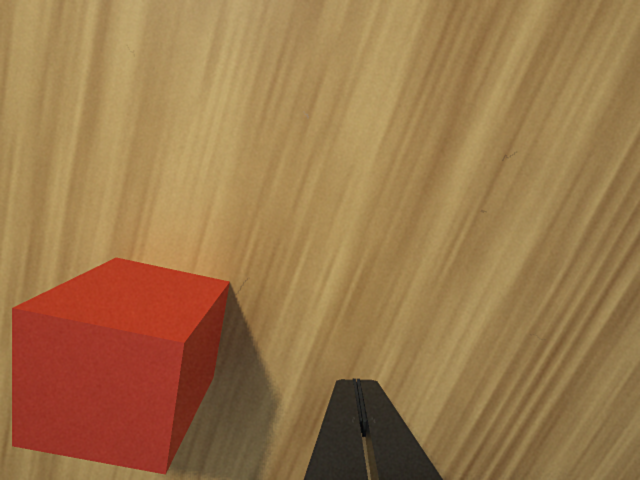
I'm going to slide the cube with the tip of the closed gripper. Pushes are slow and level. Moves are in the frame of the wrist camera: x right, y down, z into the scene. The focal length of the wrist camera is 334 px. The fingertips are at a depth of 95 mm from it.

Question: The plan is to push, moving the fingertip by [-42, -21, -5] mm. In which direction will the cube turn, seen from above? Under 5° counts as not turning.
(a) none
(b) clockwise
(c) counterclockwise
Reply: c

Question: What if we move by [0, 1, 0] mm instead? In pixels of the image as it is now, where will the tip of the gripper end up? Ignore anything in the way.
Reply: [355, 390]
